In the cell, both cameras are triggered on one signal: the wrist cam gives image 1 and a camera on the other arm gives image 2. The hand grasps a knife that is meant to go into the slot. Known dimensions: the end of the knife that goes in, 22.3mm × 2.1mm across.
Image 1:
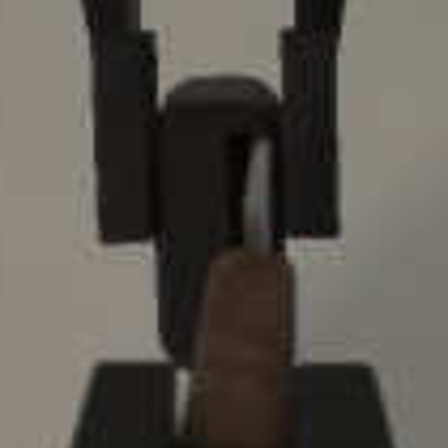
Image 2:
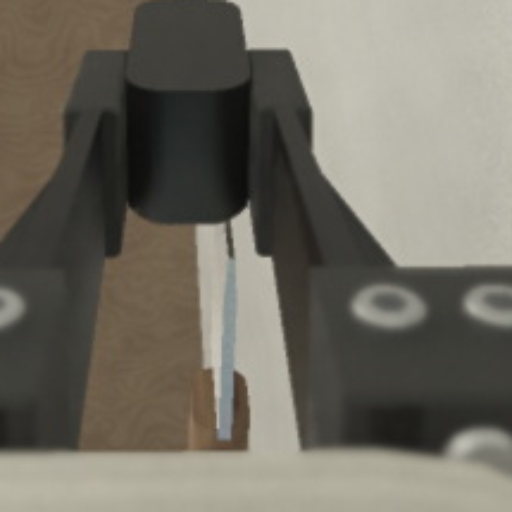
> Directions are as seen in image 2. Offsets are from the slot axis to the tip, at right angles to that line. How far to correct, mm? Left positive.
3 mm
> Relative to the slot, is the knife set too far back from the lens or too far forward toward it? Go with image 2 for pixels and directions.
Too far forward toward the lens, 1 mm.
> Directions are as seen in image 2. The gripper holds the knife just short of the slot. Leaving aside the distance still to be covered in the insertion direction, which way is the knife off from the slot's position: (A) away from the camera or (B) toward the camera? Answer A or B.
B
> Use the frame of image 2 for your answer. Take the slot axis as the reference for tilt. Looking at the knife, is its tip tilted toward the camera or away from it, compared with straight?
toward
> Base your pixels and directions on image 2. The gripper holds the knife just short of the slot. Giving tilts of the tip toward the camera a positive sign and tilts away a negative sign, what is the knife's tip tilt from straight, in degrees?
+2°
